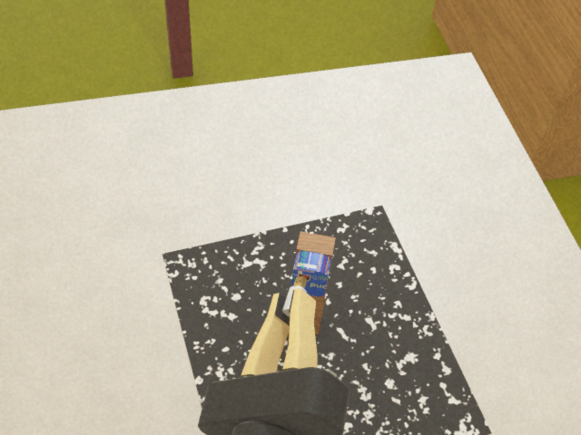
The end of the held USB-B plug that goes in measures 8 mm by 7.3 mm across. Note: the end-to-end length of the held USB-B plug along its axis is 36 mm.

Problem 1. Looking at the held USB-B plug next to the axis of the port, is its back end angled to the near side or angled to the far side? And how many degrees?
Can't tell exactly from this view: probably between 19° to the near side and 12° to the far side. A closer look or another angle would help.

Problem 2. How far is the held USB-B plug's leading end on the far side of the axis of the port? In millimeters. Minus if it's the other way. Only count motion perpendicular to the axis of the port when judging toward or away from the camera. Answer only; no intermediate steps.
0.4

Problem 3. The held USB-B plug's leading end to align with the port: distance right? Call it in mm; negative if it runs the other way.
1.6

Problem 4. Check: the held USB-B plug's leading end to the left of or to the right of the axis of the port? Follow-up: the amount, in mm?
Left, 1.6 mm

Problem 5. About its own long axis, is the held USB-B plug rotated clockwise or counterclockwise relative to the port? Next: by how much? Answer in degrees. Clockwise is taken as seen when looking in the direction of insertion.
Unclear from this view: somewhere between 3° counterclockwise and 50° counterclockwise. A closer look or another angle would help.
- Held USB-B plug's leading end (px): (302, 278)
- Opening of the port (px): (304, 277)
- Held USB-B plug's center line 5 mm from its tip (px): (300, 283)
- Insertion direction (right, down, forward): [0.18, -0.78, 0.60]
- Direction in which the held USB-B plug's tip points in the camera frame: [0.28, -0.79, 0.55]
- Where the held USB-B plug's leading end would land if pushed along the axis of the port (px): (302, 277)
